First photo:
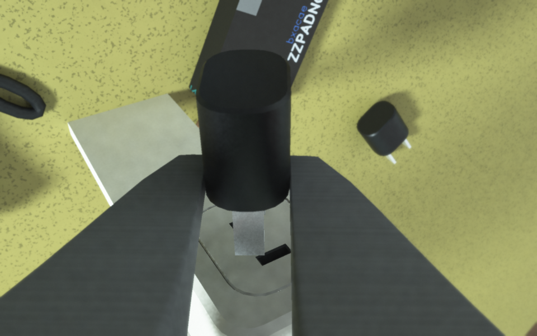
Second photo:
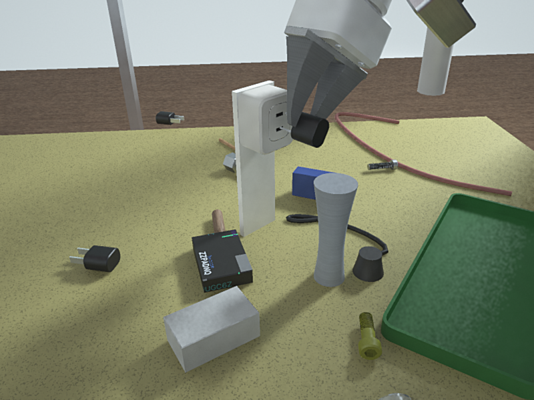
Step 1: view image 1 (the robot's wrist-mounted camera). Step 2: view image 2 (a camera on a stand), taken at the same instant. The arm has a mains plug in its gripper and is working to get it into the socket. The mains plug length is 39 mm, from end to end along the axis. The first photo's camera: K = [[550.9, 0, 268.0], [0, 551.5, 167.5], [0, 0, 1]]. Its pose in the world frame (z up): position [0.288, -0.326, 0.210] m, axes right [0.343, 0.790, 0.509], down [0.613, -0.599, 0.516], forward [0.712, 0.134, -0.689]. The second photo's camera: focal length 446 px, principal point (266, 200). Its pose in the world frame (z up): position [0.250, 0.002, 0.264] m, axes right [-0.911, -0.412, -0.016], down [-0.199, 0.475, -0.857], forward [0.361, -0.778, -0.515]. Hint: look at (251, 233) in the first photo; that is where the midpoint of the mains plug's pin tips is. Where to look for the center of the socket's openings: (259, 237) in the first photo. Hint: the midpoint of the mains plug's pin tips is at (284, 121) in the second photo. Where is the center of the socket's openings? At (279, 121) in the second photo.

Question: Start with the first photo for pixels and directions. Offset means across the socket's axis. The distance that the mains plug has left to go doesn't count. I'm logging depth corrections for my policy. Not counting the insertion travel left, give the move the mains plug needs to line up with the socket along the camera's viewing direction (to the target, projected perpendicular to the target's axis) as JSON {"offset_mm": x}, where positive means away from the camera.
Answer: {"offset_mm": 2}
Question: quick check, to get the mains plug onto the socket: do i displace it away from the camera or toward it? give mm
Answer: away from the camera, 2 mm
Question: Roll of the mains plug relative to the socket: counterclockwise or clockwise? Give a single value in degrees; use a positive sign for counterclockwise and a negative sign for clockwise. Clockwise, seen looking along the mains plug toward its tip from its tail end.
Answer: -31
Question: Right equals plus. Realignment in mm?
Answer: 2 mm
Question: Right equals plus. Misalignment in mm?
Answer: -2 mm
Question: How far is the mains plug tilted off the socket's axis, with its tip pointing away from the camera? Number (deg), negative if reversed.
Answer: 0
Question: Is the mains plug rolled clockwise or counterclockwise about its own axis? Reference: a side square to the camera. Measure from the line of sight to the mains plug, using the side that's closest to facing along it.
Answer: Clockwise
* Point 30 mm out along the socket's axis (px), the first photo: (255, 128)
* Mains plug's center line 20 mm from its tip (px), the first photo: (248, 162)
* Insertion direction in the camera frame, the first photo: [0.02, 0.79, 0.61]
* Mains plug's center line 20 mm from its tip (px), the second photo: (302, 127)
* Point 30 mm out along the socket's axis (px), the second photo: (306, 131)
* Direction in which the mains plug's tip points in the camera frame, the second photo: [-0.68, -0.36, 0.64]
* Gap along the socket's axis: 3 mm
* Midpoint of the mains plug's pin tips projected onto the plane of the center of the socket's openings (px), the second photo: (281, 120)
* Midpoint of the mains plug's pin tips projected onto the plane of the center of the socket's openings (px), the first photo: (251, 243)
